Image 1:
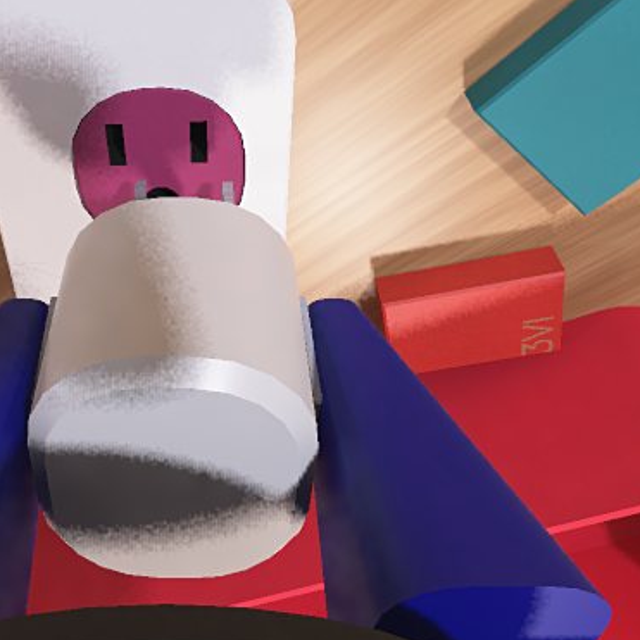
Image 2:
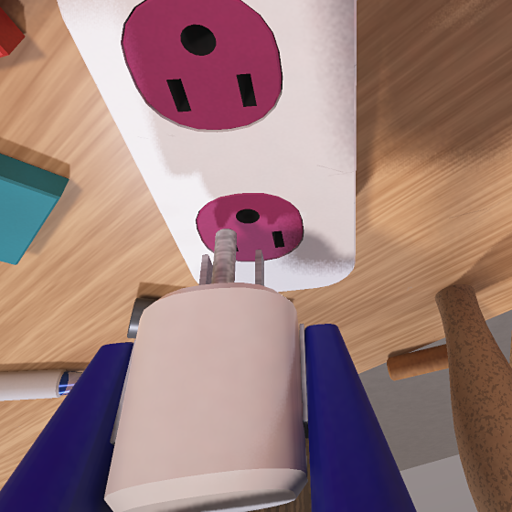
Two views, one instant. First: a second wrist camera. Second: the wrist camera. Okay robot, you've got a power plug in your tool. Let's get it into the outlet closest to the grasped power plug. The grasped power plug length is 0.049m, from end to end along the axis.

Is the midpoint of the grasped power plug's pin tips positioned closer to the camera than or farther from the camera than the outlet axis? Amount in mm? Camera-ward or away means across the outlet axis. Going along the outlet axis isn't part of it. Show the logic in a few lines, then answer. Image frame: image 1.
Image 1: leading end at (184, 225), outlet at (159, 171)
Image 2: leading end at (230, 246), outlet at (251, 230)
Let g be the gap along the axis, d the offset away from image 1's camera, and s the offset to the right in image 1
s ≈ 4.2 mm
In image 1 it looks 8.0 mm out along the axis: 0.57 g + 0.82 d - 0.02 s = 8.0
In image 2 it looks 4.0 mm out along the axis: 0.8 g - 0.6 d + 0.07 s = 4.0
Solving: g = 7.9 mm, d = 4.4 mm
Final answer: farther, 4.4 mm
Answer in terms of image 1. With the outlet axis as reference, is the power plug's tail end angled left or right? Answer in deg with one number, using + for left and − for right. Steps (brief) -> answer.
Leading end at (184, 225)
30 mm back along its center line: (178, 365)
If it were straight, that would be at (183, 374)
The difference has a component of 5.6 px left
At about 8.03 px/mm, that's 5.6 / 8.03 = 0.7 mm
Its tail end leans asin(0.7 / 30) = 1° that way, so its leading end points right
Final answer: 1
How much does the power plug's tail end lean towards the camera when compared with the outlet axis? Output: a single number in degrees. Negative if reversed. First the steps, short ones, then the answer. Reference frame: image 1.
If it were straight, the power plug would be seen about 38° from end-on
It's seen about 35° from end-on
Its tail end leans 38 - 35 = 3° closer to the camera, so its leading end points farther from the camera
Final answer: 3
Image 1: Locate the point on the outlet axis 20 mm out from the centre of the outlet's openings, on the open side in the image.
(155, 253)
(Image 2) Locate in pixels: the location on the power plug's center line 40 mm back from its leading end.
(219, 442)
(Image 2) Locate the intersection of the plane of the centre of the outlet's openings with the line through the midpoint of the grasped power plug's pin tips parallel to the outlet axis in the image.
(233, 220)
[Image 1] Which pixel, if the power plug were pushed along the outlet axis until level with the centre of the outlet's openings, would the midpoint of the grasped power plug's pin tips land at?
(184, 195)
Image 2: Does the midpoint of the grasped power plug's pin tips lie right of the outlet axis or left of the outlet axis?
left
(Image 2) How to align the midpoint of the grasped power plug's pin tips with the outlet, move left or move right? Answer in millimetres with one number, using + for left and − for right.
-4.8
